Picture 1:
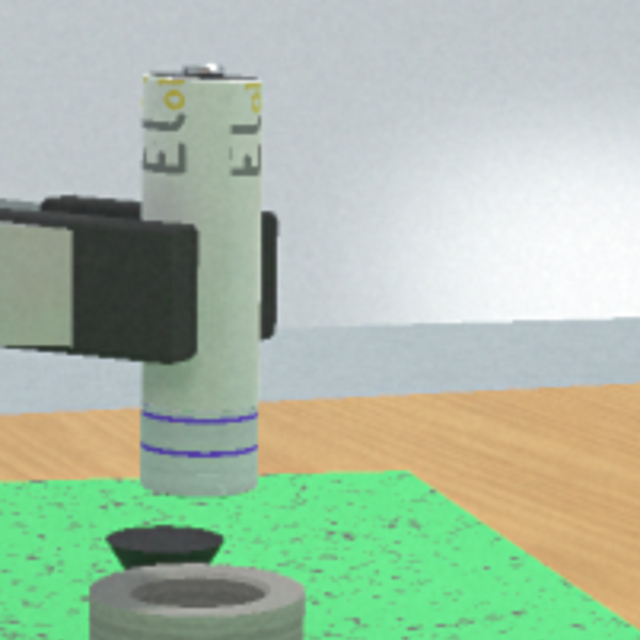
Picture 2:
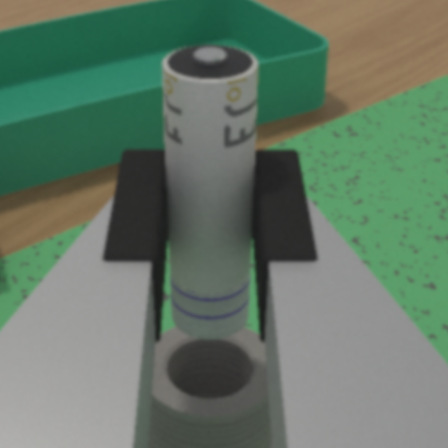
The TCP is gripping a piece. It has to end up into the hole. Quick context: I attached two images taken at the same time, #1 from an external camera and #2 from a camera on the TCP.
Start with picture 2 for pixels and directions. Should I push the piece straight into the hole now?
Yes. It's lined up and straight, so guide it straight in.
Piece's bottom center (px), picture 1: (199, 487)
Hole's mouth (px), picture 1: (198, 589)
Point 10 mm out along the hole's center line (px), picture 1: (198, 511)
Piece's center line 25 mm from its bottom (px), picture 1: (201, 285)
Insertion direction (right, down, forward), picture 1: [-0.05, 0.97, 0.23]
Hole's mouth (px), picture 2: (209, 365)
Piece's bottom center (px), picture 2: (210, 314)
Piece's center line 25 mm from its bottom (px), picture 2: (210, 200)
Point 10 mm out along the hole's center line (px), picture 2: (210, 326)
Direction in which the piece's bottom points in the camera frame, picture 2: [0.00, 0.83, 0.55]
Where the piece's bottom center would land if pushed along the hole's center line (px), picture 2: (209, 365)
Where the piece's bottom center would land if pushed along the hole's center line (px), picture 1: (198, 589)
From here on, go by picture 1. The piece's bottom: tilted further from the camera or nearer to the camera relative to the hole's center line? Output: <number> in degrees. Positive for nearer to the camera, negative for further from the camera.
0.2
